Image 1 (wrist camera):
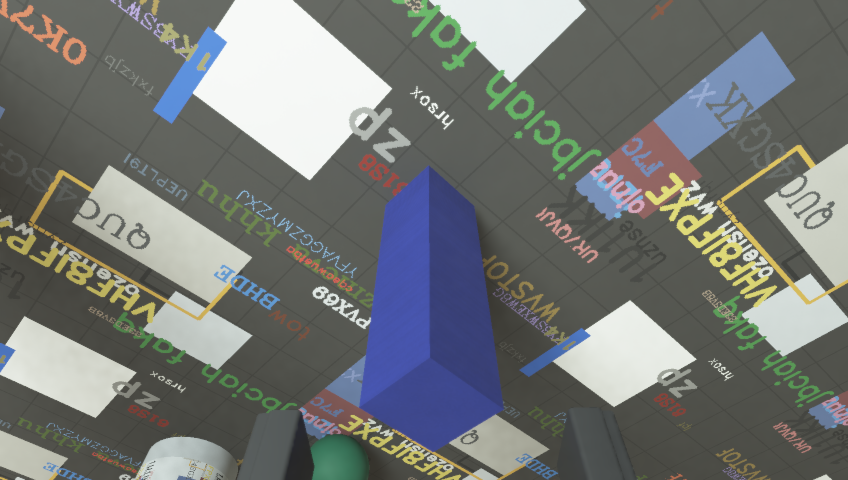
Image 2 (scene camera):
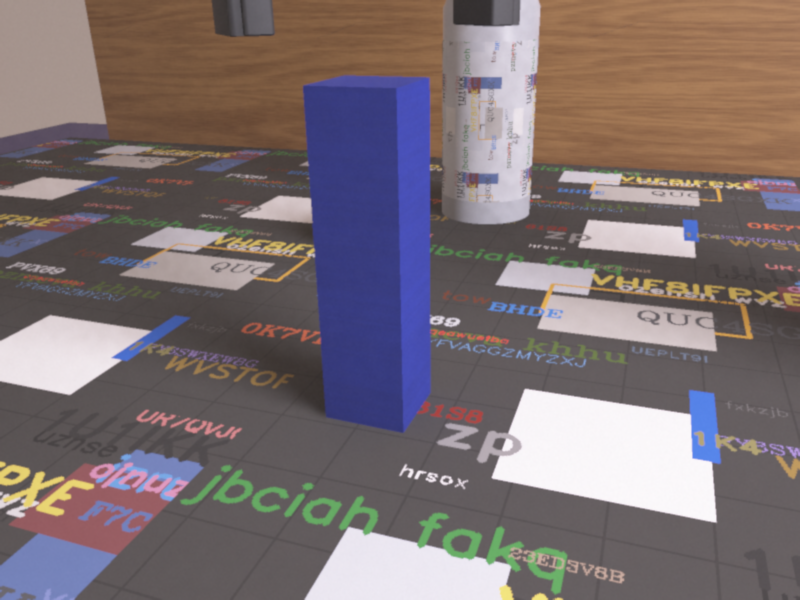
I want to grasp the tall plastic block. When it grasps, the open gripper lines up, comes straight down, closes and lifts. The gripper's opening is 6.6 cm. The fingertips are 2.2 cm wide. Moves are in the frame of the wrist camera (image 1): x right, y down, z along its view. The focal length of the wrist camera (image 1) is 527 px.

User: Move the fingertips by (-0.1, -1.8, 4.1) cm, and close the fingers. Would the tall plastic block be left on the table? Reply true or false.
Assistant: false
